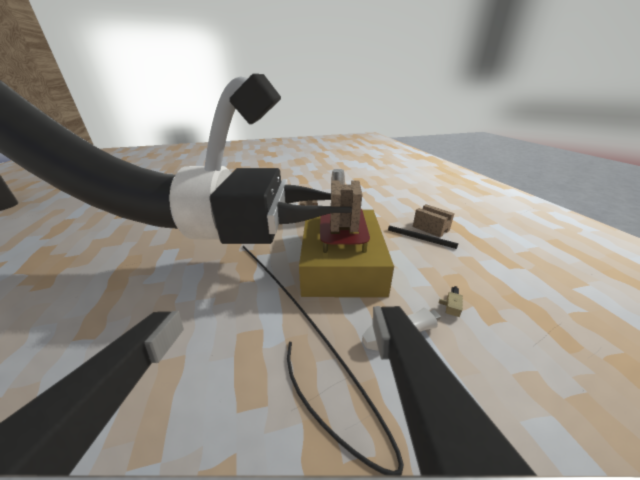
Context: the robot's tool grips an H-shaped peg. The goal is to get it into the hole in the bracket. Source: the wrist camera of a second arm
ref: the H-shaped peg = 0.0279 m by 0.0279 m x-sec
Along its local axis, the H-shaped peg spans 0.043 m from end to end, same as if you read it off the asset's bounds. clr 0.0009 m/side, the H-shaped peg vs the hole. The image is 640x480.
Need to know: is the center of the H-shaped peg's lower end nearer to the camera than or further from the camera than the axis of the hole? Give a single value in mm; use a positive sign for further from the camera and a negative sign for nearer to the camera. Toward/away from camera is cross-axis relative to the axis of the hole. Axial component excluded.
-2
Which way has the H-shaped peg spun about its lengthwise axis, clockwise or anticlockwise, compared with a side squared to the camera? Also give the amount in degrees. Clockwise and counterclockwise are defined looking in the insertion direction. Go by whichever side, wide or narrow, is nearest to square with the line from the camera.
Anticlockwise, 5°
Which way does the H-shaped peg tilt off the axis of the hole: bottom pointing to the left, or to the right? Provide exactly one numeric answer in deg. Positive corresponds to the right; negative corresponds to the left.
-1
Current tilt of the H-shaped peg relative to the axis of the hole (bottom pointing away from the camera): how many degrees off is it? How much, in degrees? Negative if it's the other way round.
7
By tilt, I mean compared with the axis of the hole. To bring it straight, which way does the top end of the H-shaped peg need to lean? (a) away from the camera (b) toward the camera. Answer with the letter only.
a
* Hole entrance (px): x=344, y=226
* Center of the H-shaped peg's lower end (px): x=343, y=223
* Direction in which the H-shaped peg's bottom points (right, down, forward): [0.00, 0.78, 0.63]
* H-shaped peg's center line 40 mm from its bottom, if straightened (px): x=345, y=187
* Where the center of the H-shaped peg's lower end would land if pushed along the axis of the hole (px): x=343, y=227
